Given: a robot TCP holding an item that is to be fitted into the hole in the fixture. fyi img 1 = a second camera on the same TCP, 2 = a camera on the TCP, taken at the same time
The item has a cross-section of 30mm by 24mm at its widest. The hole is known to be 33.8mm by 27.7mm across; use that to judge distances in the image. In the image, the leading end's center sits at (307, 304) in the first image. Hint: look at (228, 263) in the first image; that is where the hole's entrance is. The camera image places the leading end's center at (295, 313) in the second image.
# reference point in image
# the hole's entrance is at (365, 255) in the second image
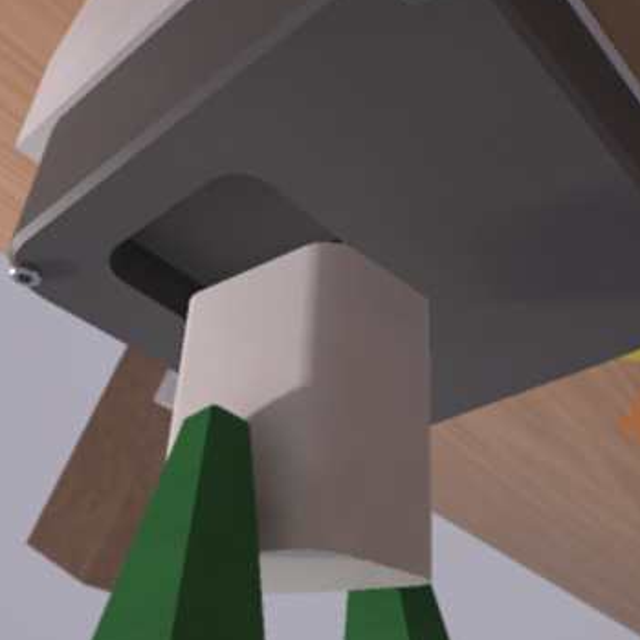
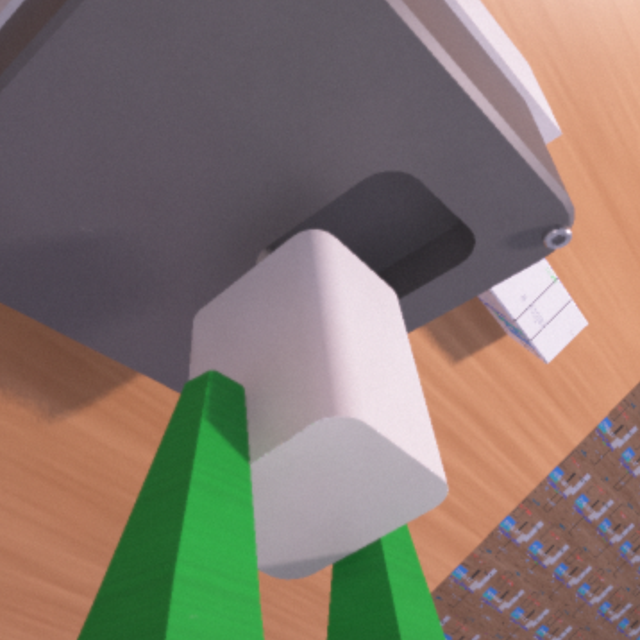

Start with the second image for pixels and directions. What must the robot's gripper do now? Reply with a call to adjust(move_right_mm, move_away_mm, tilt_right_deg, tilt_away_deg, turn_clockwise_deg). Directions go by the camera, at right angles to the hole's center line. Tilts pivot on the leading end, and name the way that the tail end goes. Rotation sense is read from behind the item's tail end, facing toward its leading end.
adjust(13.0, -1.8, -2, 9, -1)
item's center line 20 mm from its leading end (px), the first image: (298, 436)
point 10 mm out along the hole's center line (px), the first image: (221, 314)
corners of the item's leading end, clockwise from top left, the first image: (177, 301), (332, 233), (441, 307), (289, 356)
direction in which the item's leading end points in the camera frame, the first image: [0.06, -0.88, 0.47]
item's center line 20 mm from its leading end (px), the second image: (303, 403)
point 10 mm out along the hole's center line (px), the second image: (371, 299)
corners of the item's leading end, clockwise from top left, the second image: (181, 324), (314, 218), (408, 303), (279, 392)
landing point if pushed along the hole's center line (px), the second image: (292, 270)
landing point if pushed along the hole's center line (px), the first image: (310, 252)
